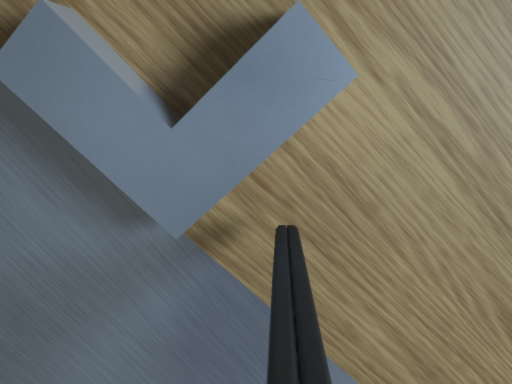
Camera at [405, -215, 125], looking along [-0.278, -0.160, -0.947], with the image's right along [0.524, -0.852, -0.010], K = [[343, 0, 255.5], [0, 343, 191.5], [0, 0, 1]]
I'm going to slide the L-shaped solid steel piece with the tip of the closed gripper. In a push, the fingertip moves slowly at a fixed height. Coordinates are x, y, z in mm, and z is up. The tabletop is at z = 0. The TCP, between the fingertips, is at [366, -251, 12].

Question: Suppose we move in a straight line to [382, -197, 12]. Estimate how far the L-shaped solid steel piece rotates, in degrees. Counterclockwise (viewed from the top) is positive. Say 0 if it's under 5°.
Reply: 0

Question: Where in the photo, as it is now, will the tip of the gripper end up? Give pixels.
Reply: [172, 109]
